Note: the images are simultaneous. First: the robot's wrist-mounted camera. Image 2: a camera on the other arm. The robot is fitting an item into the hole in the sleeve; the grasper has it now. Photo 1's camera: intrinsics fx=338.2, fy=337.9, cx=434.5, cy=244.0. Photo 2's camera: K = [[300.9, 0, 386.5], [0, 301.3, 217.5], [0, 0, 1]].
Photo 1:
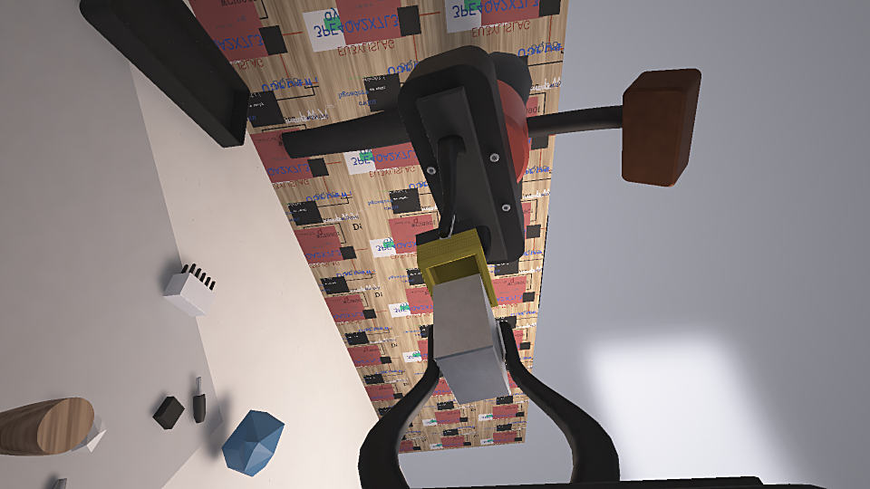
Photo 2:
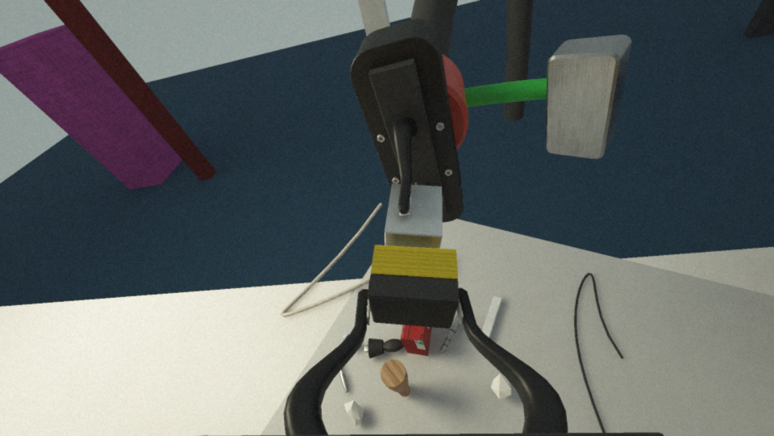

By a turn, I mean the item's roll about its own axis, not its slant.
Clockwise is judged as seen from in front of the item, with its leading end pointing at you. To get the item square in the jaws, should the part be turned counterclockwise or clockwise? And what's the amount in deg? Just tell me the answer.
counterclockwise, 15.7°
